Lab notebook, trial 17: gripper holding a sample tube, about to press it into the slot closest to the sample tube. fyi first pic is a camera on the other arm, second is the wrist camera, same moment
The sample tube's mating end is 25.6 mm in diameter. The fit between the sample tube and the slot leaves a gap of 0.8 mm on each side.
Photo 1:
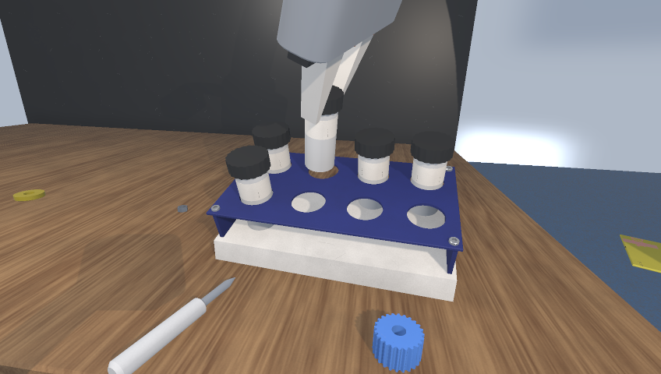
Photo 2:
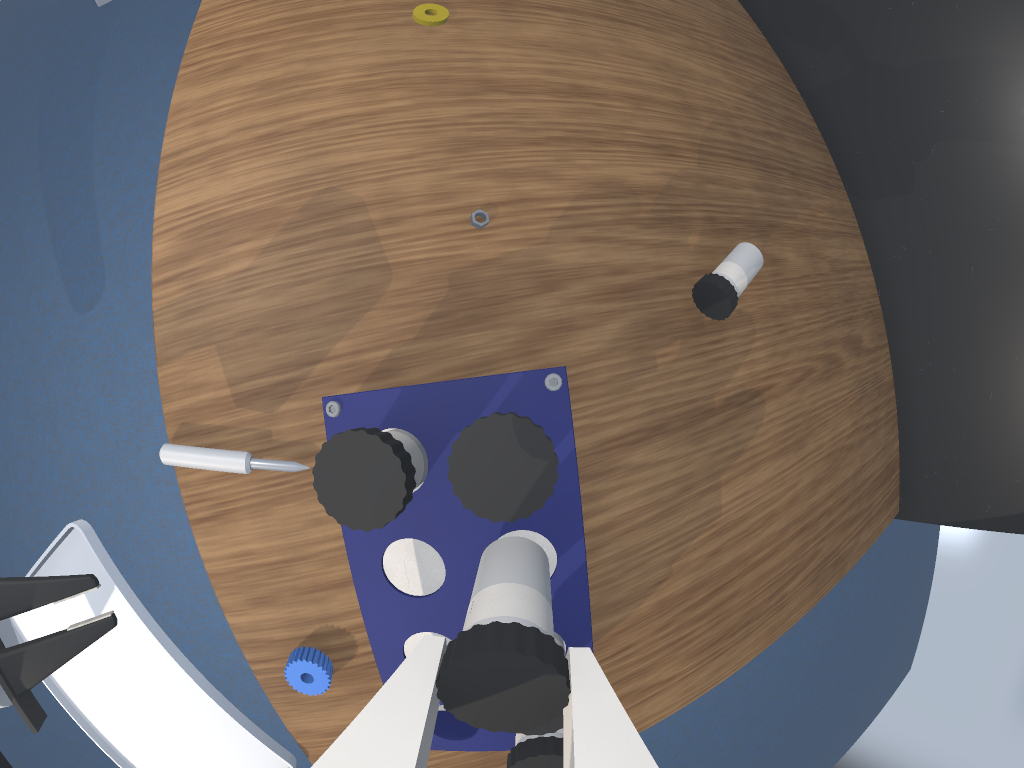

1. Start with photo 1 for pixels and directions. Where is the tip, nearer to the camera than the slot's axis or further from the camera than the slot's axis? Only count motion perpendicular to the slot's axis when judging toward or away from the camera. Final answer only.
nearer
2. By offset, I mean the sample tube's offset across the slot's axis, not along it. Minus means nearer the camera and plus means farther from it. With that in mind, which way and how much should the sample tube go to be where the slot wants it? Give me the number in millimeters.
+1.7 mm
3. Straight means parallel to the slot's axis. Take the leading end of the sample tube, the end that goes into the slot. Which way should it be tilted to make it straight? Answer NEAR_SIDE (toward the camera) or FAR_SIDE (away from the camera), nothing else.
NEAR_SIDE
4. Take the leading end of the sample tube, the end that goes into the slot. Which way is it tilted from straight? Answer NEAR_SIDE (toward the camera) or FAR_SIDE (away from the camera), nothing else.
FAR_SIDE
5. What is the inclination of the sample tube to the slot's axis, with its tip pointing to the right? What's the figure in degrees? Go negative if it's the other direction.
-6
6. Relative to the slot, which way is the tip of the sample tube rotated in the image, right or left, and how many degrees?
Left, 6 degrees
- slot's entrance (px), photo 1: [323, 170]
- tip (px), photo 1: [319, 164]
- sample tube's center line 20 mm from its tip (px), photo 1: [320, 144]
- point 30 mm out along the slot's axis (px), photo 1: [321, 140]
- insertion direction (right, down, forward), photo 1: [0.05, 0.80, 0.59]
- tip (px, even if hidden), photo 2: [514, 564]
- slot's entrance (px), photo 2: [522, 562]
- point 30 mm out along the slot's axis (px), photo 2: [521, 597]
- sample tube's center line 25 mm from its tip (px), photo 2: [511, 603]
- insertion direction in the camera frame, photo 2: [0.04, 0.03, 1.00]
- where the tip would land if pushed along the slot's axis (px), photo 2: [515, 557]
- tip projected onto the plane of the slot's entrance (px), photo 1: [320, 171]
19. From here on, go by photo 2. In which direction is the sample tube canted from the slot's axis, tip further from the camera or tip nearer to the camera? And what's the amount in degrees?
7° nearer
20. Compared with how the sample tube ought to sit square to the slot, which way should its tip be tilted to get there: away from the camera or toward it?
Away from the camera
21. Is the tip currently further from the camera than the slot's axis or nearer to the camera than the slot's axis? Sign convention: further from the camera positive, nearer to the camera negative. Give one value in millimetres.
-1.9
